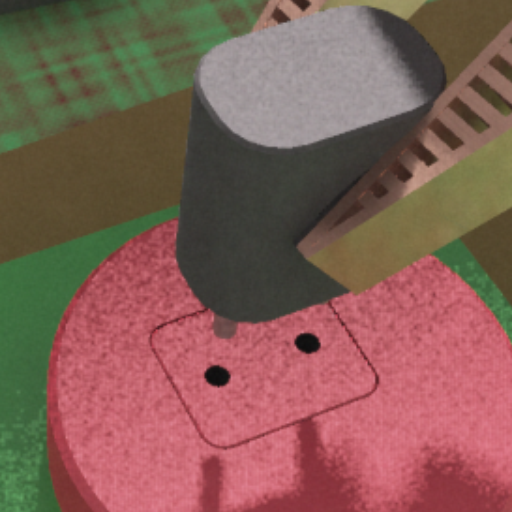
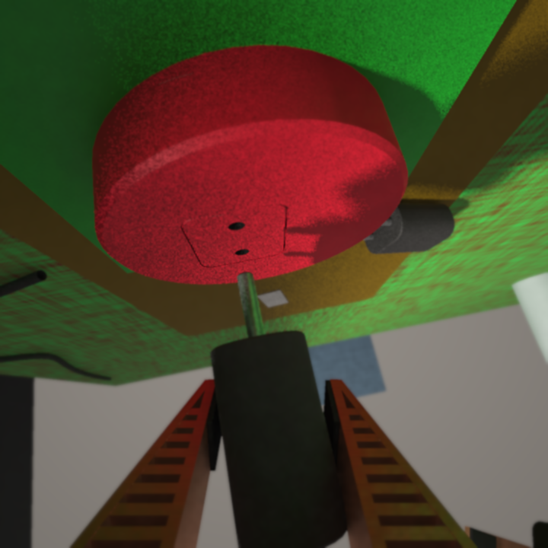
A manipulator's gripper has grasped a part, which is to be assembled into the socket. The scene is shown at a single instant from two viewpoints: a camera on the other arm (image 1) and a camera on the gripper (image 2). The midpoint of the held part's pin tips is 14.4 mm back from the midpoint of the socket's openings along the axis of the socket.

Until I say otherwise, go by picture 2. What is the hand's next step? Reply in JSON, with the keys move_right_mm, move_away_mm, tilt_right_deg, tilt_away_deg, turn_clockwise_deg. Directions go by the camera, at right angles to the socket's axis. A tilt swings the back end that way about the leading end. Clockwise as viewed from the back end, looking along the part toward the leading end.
{"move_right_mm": 0.2, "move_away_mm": 0.0, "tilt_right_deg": 0, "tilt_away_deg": 0, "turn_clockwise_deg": 0}
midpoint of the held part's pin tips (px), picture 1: (271, 313)
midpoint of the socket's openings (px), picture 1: (262, 359)
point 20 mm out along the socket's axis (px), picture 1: (275, 296)
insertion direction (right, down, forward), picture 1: [0.01, 0.64, 0.77]
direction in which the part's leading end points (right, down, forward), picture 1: [0.01, 0.64, 0.77]
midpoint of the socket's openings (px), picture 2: (239, 240)
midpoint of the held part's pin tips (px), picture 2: (247, 284)
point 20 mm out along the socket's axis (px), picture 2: (251, 302)
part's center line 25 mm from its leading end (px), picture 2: (263, 371)
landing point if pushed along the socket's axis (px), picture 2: (238, 240)
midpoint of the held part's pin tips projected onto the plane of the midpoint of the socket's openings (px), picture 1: (262, 358)
